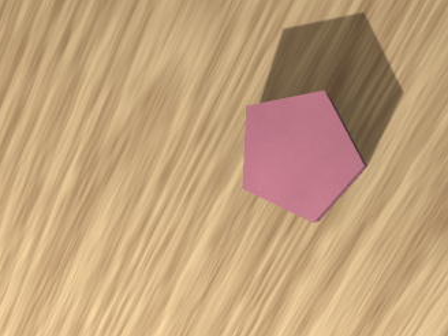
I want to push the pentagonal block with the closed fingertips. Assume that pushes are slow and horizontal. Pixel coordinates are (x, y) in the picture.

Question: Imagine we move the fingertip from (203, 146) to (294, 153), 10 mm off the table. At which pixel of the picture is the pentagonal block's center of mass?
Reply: (301, 156)

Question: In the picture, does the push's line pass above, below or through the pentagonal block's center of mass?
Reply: Through it

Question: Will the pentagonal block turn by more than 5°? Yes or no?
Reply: No
